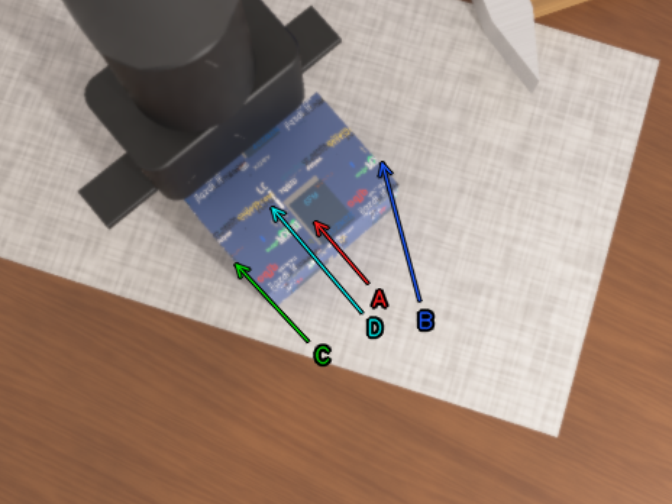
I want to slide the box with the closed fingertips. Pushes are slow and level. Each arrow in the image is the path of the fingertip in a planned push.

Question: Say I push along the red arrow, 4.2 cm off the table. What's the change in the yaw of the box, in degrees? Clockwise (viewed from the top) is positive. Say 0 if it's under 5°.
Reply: 0
